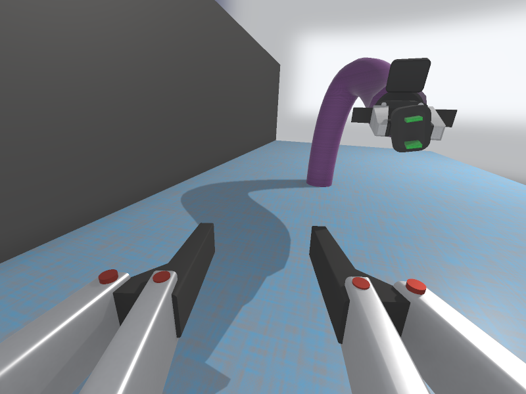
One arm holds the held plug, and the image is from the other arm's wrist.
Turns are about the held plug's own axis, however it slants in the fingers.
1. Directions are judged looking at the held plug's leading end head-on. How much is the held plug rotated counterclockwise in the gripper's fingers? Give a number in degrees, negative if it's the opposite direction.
13
